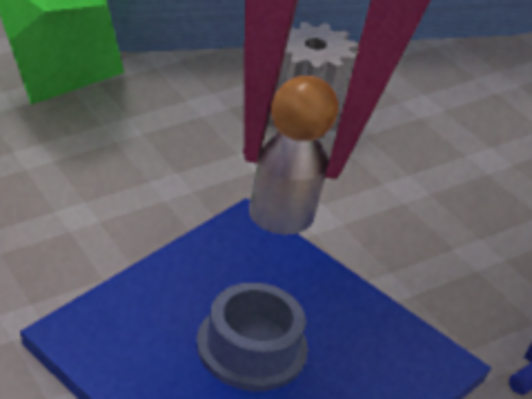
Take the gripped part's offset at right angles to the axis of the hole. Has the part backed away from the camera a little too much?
Yes
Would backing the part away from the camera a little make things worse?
Yes
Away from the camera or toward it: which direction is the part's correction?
Toward the camera.
